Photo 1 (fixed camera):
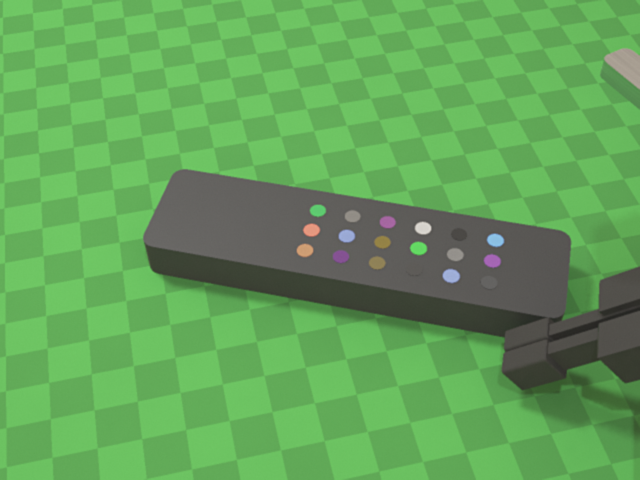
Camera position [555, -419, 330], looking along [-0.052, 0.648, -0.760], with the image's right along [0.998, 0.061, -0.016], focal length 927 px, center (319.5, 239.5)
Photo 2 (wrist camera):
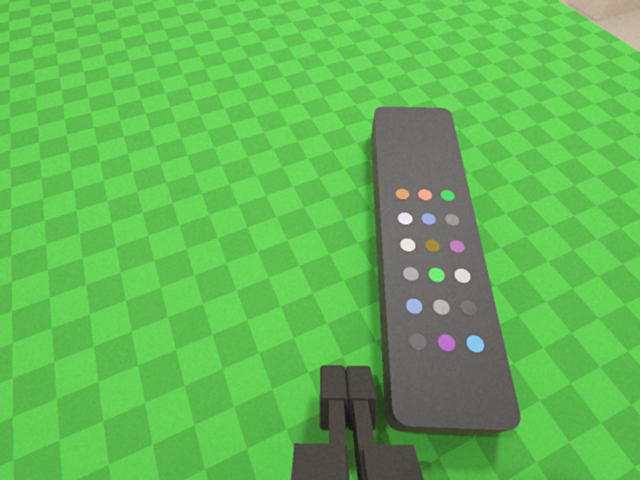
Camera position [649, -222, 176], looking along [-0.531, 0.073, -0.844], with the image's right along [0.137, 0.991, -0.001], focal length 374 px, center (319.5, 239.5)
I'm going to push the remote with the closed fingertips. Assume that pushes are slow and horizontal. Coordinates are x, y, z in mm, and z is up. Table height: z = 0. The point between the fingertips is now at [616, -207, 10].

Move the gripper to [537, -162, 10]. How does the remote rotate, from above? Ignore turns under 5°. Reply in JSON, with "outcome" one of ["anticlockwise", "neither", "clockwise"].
{"outcome": "neither"}
